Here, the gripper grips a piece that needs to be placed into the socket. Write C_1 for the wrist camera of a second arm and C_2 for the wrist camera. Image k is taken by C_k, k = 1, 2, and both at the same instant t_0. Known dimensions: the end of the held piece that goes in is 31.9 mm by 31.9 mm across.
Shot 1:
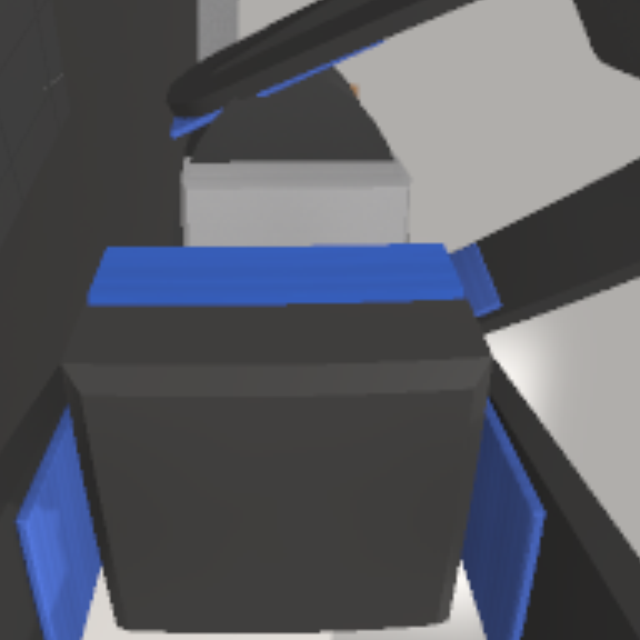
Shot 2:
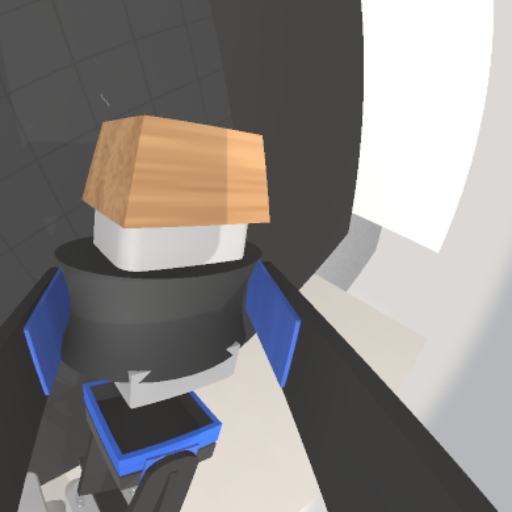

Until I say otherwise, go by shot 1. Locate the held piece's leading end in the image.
[296, 288]
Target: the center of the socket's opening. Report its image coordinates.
[277, 384]
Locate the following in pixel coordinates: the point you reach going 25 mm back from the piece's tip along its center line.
[284, 222]
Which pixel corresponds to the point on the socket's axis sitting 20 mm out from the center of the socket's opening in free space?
[275, 299]
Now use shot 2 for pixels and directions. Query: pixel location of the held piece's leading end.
[157, 363]
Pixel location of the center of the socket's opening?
[148, 406]
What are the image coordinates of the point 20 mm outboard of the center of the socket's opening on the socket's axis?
[151, 365]
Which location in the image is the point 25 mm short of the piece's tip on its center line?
[164, 289]
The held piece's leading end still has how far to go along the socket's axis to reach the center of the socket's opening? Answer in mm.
23.5 mm
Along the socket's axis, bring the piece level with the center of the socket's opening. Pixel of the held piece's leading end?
[153, 411]
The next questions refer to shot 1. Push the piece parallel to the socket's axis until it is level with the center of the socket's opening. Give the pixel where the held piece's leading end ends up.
[302, 385]
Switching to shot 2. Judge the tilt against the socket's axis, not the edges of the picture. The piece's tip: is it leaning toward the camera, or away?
toward
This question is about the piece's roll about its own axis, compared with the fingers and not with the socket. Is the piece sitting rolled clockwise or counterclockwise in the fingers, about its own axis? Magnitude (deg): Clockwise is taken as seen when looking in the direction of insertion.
27° counterclockwise
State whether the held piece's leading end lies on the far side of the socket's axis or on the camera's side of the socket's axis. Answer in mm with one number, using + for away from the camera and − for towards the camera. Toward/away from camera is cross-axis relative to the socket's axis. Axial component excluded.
-2.5
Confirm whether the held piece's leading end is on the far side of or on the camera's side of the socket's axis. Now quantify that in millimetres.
2.5 mm to the camera's side
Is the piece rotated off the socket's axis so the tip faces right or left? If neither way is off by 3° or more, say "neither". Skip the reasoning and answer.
neither
